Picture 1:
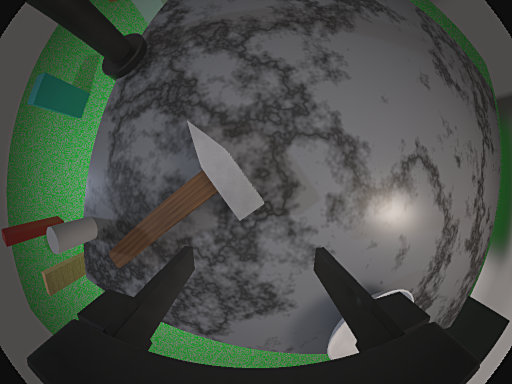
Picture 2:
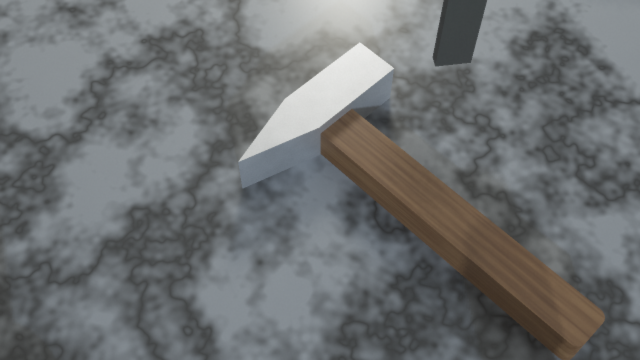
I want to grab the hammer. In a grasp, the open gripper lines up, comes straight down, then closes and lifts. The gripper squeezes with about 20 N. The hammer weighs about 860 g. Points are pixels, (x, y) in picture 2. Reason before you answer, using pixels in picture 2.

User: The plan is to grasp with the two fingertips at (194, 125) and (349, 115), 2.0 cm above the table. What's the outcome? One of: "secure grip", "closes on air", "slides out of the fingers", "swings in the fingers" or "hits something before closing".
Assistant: Way in: a finger hits the hammer at (357, 93).
Answer: hits something before closing
